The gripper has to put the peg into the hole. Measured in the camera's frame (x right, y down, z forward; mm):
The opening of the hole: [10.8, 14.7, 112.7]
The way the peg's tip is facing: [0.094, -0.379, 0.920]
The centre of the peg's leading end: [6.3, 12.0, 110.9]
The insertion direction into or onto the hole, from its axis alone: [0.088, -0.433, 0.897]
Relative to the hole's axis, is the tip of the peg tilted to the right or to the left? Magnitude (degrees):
0°
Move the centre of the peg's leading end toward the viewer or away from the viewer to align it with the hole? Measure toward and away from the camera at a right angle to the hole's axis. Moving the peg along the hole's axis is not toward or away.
away
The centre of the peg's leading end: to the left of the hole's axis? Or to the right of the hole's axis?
left
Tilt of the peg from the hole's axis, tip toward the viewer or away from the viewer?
away
